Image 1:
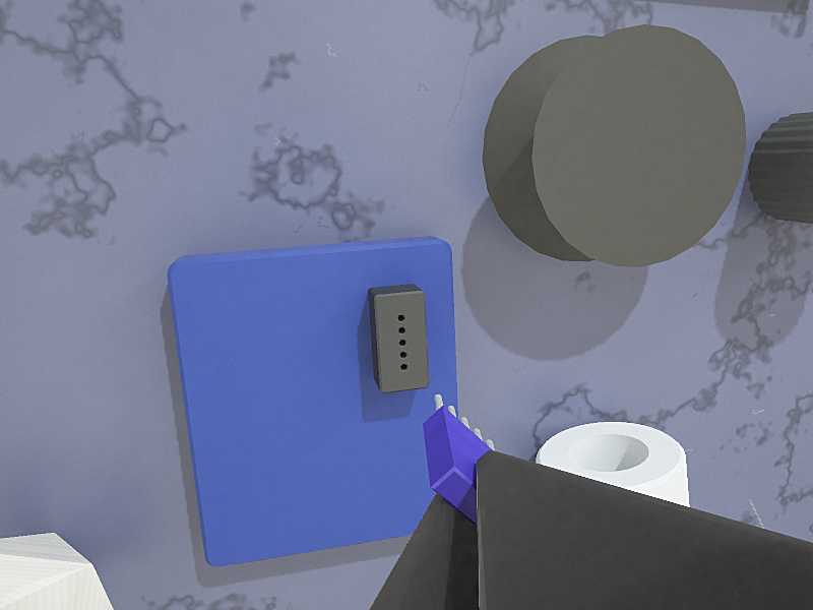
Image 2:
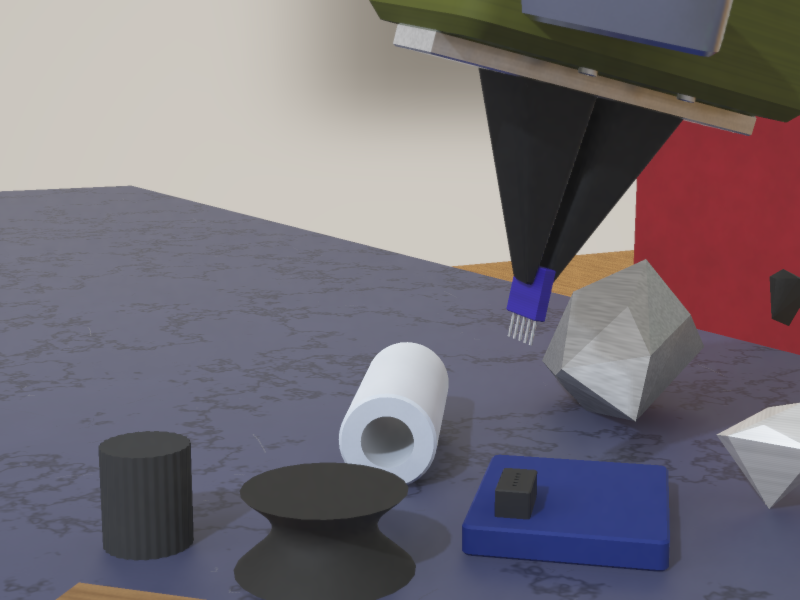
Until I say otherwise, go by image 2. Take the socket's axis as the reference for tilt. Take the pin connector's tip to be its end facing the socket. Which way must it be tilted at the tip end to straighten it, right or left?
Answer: right
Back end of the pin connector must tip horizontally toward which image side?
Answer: Left
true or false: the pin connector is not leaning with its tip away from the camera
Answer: true
